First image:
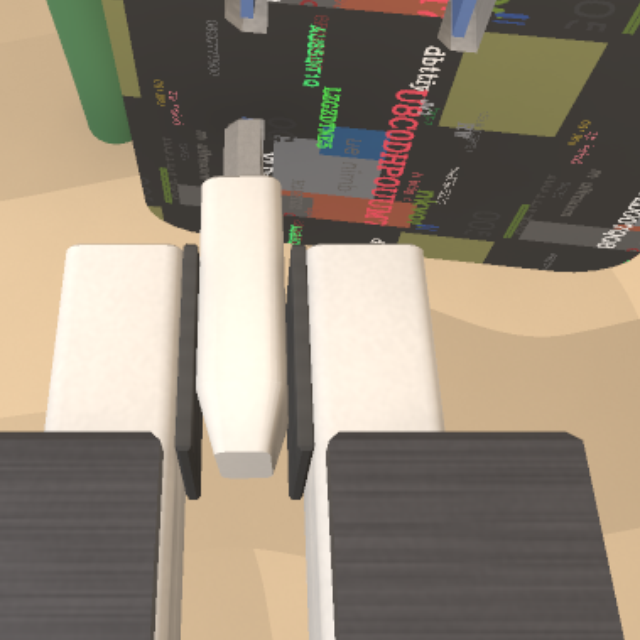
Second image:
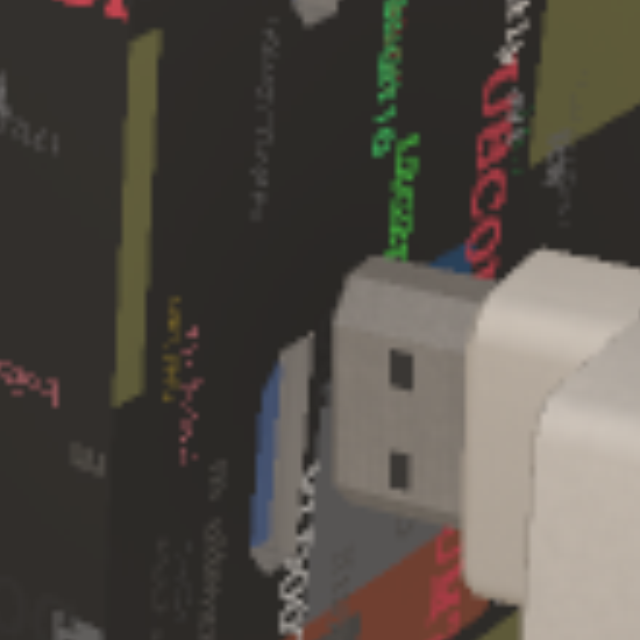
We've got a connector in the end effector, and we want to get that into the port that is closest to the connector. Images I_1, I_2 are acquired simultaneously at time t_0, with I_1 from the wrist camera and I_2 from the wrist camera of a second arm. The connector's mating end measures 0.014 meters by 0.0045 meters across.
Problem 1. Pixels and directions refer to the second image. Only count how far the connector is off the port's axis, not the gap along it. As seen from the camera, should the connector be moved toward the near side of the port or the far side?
far
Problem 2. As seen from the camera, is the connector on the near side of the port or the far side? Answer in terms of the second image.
near
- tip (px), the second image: x=348, y=386
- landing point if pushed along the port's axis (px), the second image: x=289, y=364
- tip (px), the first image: x=244, y=148
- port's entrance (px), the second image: x=280, y=461
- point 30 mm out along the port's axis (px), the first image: x=218, y=361
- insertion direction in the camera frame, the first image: [0.11, -0.84, 0.53]
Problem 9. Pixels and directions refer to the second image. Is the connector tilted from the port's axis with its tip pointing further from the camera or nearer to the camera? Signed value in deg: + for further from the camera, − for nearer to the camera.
-4
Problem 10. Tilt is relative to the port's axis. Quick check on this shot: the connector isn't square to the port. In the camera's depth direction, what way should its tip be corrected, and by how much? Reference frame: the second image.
Away from the camera, 4°
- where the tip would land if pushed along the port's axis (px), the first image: x=248, y=122
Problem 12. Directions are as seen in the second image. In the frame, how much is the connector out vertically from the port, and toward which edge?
5 mm, toward the top edge
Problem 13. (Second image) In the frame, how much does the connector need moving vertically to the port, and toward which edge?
5 mm, toward the bottom edge
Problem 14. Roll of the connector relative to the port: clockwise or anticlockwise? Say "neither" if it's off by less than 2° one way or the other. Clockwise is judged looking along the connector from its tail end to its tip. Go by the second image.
anticlockwise
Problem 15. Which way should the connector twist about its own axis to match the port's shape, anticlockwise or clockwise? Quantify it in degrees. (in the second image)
clockwise, 3°
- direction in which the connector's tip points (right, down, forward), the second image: [-0.84, -0.26, 0.48]
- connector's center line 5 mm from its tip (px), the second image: x=431, y=405
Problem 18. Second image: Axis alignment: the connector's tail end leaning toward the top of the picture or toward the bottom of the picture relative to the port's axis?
up
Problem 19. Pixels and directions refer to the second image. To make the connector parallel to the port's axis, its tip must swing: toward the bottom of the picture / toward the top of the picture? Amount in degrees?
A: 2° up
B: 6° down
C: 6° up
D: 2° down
C
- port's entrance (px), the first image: x=246, y=144
